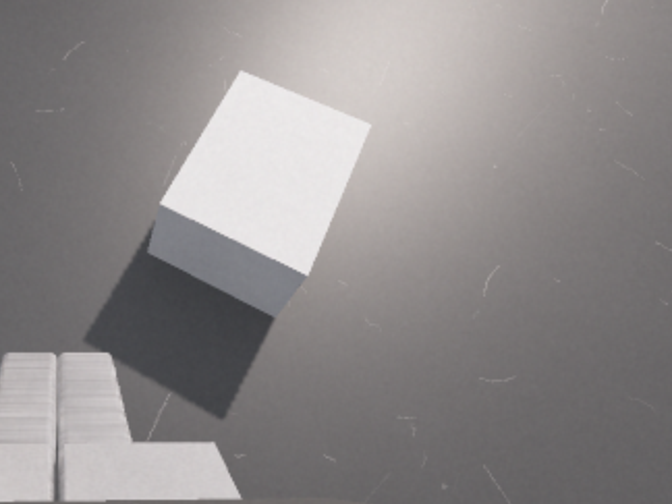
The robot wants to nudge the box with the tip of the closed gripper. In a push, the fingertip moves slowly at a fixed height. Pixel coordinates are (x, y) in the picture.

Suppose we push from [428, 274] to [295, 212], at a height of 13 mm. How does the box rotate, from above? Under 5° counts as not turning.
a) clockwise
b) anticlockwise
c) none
c
